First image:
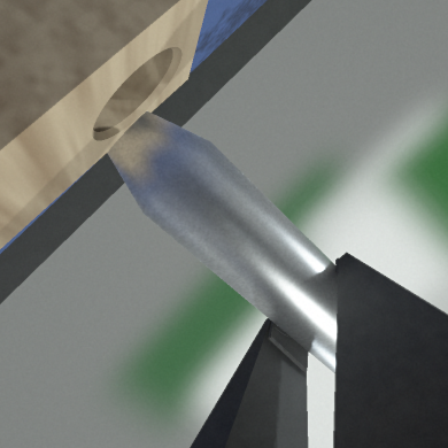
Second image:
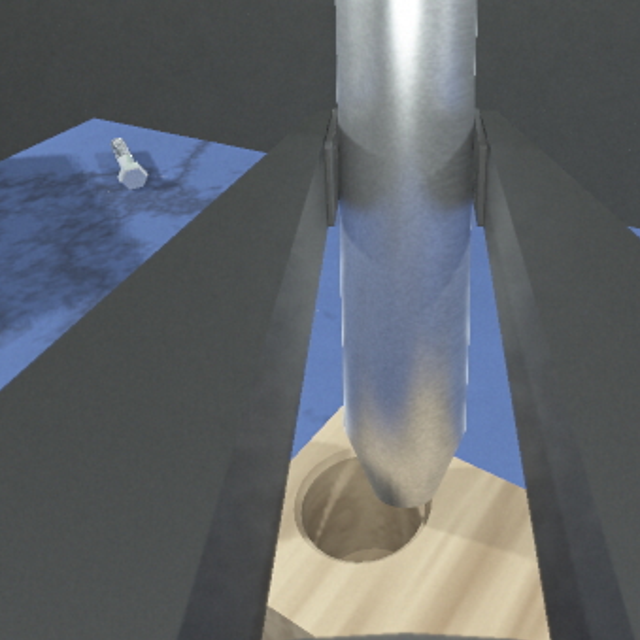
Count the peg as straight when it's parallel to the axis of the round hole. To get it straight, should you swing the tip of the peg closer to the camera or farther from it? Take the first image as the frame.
farther

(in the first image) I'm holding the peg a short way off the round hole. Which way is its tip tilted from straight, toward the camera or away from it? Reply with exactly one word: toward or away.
toward

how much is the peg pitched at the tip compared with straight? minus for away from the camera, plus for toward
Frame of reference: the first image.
+10°

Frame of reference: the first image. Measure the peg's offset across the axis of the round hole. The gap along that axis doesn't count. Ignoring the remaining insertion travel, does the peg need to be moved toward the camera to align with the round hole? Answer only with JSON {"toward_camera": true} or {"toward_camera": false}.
{"toward_camera": true}

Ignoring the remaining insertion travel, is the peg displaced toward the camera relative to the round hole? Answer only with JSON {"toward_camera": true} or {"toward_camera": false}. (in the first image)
{"toward_camera": false}

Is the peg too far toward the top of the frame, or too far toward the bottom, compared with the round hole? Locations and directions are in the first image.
Too far toward the bottom
